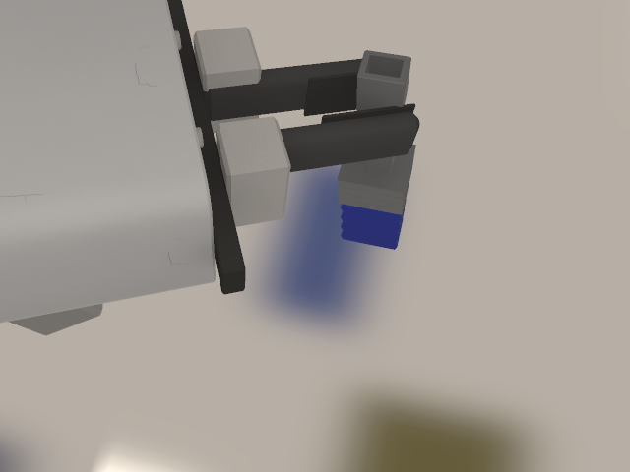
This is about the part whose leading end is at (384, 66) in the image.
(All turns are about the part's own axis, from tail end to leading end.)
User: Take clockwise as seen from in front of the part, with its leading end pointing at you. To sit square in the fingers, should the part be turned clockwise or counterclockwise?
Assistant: counterclockwise
